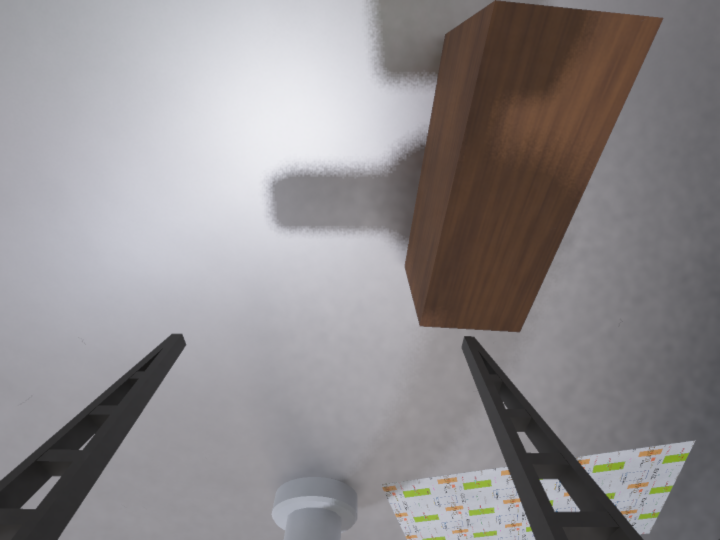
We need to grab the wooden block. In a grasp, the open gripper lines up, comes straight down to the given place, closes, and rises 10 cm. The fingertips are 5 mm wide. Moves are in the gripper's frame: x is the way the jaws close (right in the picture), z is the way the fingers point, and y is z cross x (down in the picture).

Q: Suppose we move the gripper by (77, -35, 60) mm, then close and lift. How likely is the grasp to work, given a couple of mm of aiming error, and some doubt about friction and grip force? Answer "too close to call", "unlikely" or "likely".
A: likely
